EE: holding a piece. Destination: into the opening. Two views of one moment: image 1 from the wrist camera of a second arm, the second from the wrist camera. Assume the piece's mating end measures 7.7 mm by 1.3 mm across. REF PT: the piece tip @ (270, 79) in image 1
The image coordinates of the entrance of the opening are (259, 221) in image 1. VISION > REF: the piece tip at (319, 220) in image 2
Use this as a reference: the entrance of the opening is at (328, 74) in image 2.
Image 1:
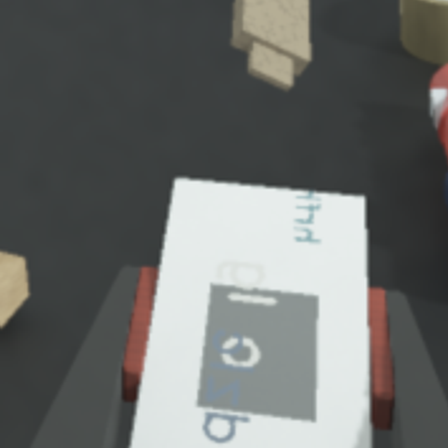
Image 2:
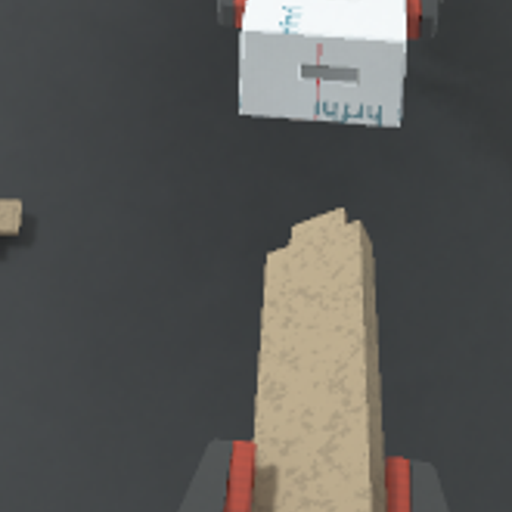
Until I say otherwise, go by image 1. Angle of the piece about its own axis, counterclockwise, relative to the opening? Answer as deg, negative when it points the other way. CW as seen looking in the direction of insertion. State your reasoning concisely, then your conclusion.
Across its tip, its midline runs from (249, 70) to (290, 88)
Matched to the opening, that would run from (246, 78) to (293, 81)
So it's rolled about 27° counterclockwise
So: 27
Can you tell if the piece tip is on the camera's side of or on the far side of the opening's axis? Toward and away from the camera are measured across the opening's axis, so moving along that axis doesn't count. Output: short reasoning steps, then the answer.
Image 1: tip at (270, 79), opening at (259, 221)
Image 2: tip at (319, 220), opening at (328, 74)
Let g be the gap along the axis, d the offset away from image 1's camera, and s the offset to the right in image 1
s ≈ -0.1 mm
In image 1 it looks 22.0 mm out along the axis: 0.75 g - 0.66 d = 22.0
In image 2 it looks 19.2 mm out along the axis: 0.47 g + 0.88 d + 0.05 s = 19.2
Solving: g = 33.0 mm, d = 4.2 mm
So: far side
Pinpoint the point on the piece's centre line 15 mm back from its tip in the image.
(271, 20)
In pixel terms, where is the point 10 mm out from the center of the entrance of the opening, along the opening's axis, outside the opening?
(263, 166)
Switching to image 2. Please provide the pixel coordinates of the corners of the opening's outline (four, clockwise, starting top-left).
(300, 65), (356, 70), (356, 83), (300, 79)
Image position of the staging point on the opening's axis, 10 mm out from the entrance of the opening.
(326, 106)
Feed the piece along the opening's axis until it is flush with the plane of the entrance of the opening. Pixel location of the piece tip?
(328, 98)
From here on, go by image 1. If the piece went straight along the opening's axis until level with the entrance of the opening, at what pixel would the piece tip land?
(257, 242)
